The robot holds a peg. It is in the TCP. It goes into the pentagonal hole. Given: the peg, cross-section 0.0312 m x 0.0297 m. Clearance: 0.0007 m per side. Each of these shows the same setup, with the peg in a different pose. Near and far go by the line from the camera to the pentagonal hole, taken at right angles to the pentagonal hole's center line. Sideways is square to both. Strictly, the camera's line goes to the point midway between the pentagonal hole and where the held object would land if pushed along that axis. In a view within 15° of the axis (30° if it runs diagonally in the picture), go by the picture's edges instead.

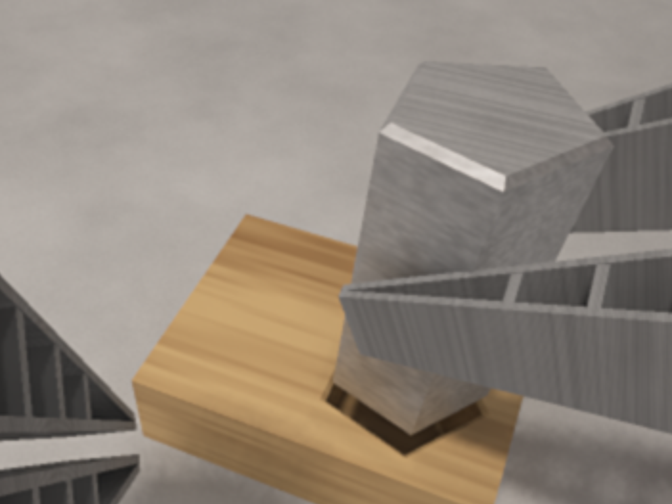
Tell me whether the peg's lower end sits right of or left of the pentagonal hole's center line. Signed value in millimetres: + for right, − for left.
0
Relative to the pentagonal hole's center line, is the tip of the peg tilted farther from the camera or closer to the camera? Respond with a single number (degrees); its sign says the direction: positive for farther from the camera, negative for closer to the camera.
0
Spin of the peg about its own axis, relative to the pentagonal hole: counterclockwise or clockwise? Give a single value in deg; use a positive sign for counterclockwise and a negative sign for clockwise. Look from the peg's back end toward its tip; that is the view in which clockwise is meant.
0
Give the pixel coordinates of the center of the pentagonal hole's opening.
(403, 385)
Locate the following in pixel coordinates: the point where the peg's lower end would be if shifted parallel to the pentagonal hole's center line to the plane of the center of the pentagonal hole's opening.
(403, 385)

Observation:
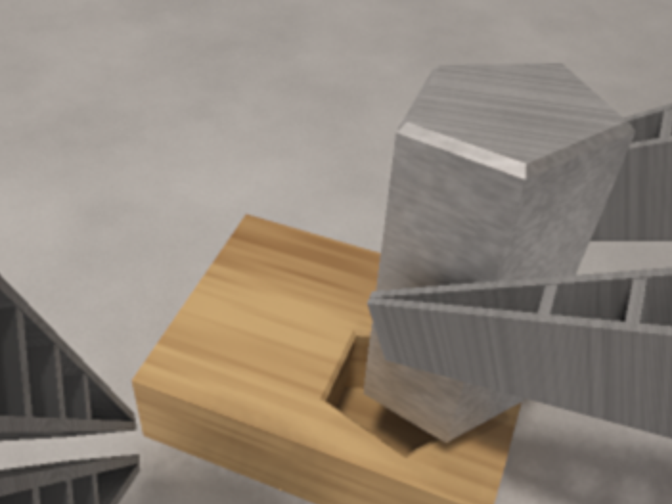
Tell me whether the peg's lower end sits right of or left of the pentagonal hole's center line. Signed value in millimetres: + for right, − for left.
+7
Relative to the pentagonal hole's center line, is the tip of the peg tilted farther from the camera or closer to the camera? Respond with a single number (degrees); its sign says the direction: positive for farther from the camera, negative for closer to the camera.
-2
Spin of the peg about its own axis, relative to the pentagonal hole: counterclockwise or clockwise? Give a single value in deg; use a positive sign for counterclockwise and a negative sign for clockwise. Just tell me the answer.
0
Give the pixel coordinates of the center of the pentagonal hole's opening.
(403, 385)
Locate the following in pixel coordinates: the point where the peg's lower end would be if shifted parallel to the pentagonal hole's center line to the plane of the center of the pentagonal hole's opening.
(433, 395)

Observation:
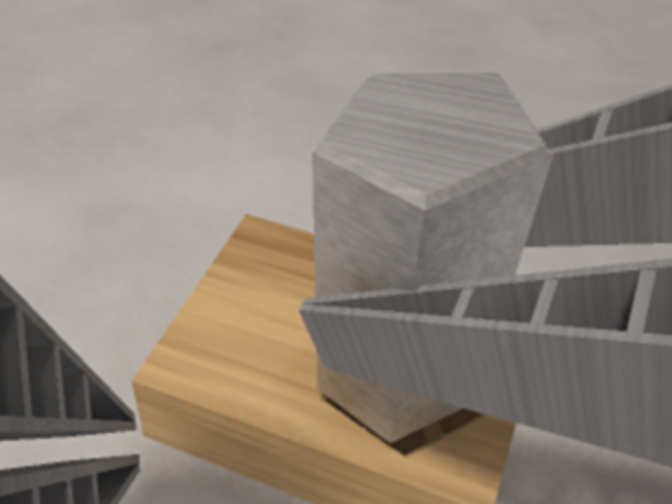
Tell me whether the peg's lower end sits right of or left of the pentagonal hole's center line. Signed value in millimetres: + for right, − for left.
-2
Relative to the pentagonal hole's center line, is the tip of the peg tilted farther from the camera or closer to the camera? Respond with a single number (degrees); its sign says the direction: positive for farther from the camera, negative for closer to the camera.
+3
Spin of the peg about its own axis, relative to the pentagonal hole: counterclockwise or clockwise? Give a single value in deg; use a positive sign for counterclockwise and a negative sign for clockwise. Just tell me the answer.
-5
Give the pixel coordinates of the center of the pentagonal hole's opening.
(403, 385)
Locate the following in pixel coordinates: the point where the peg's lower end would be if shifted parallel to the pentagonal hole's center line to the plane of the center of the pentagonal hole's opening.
(391, 391)

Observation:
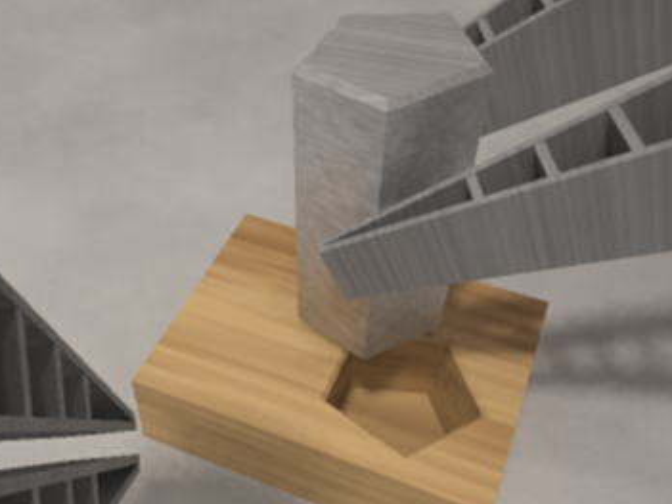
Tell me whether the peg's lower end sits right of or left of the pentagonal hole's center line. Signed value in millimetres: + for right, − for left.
-12
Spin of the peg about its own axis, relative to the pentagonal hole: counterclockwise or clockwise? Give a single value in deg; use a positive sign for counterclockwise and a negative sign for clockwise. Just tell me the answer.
-3
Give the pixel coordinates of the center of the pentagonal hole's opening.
(403, 385)
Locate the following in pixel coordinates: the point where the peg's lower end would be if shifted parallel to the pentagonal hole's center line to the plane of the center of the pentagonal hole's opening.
(367, 314)
